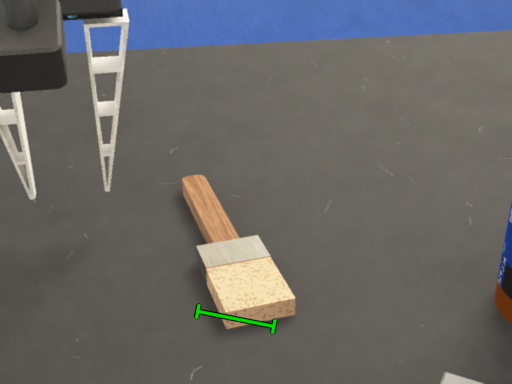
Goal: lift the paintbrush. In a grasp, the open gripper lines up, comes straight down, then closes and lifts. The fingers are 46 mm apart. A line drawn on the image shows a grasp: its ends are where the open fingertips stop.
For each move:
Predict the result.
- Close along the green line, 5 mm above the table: It slips out as the fingers close.
